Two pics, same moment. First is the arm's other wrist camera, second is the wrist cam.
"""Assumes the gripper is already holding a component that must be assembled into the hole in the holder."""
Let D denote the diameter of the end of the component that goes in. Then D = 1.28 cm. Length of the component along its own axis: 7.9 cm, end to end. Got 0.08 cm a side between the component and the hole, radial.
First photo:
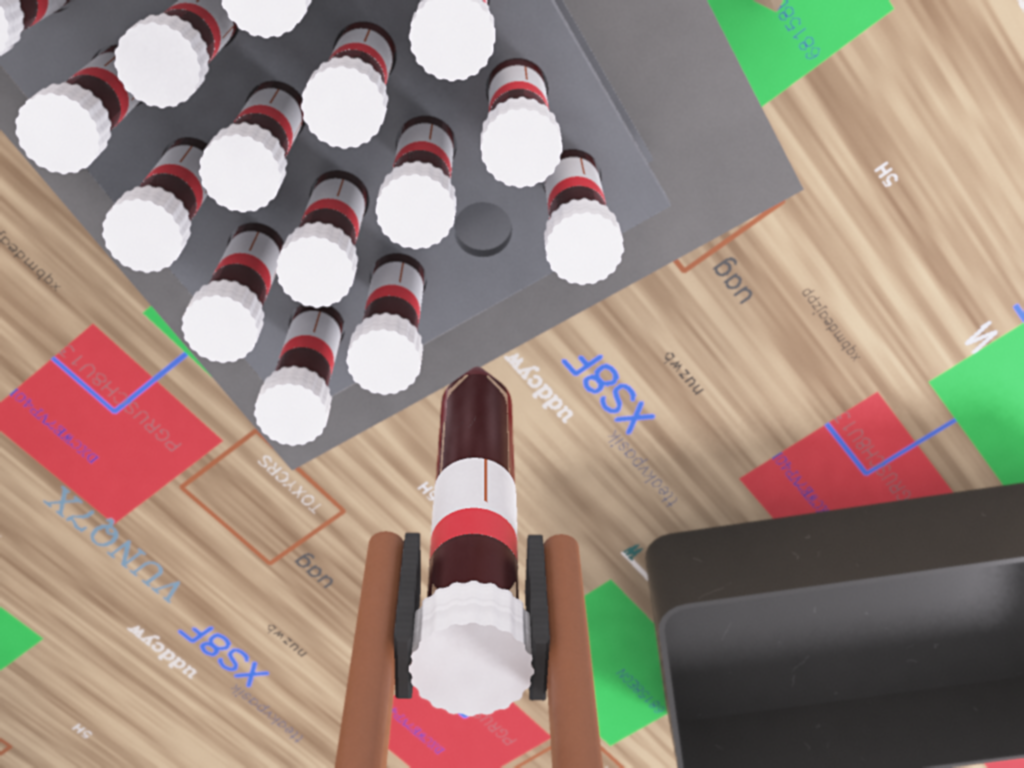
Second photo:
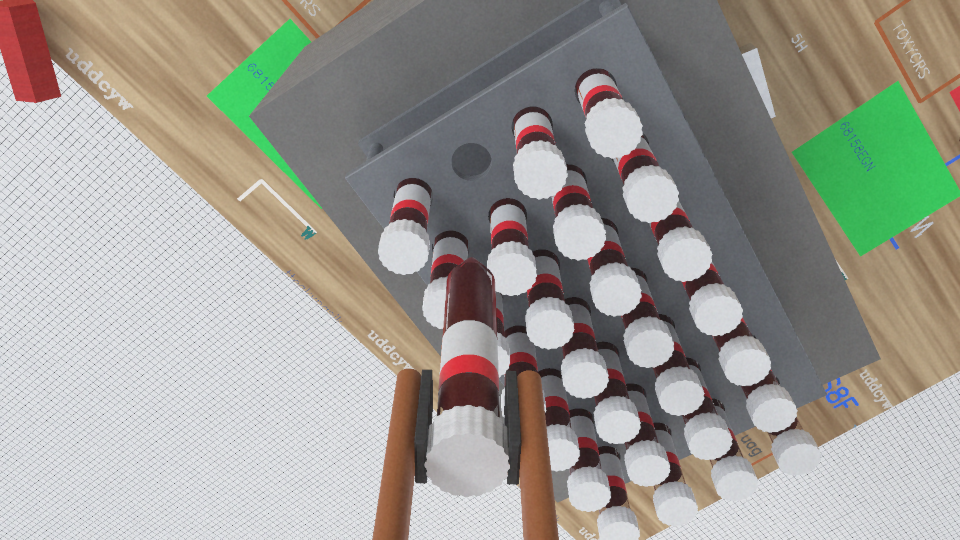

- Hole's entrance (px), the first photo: [482, 230]
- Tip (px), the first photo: [477, 374]
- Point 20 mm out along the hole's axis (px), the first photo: [482, 262]
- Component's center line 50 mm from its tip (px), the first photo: [474, 534]
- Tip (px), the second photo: [471, 262]
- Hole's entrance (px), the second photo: [471, 162]
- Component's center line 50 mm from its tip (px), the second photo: [469, 373]
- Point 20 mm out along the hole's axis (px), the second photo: [471, 184]
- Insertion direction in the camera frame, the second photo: [-0.01, -0.49, 0.87]
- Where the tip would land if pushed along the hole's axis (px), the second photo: [473, 162]
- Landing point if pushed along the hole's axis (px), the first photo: [480, 228]

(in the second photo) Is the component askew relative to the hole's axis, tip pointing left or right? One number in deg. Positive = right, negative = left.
0

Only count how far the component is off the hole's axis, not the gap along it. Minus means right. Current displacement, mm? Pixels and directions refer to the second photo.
-0.6 mm

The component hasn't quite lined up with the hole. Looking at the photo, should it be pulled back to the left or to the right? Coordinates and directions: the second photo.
It should be pulled back to the left.
